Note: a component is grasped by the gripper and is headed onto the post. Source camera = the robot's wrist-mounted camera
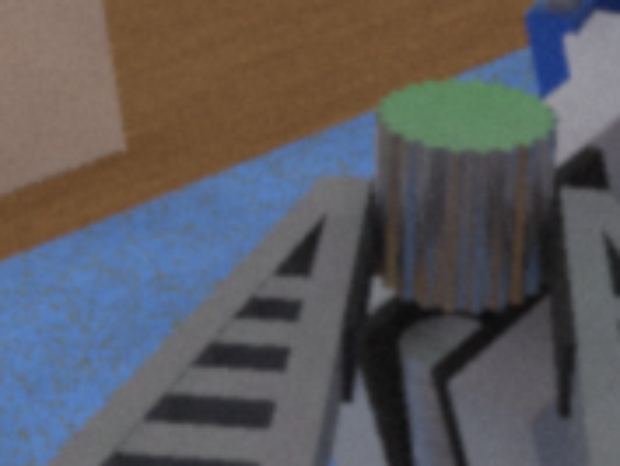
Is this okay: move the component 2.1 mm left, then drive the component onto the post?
Not yet. Swing the component's rear end 8° left, pivoting on its leading end. Then make that move, and push it straight on.
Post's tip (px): (443, 339)
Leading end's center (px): (459, 265)
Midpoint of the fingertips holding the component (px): (463, 215)
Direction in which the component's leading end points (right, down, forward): [-0.03, 0.96, 0.27]
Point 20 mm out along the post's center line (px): (415, 118)
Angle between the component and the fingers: 90°
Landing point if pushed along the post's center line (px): (468, 338)
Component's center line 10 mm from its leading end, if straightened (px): (446, 153)
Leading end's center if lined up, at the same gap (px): (434, 266)
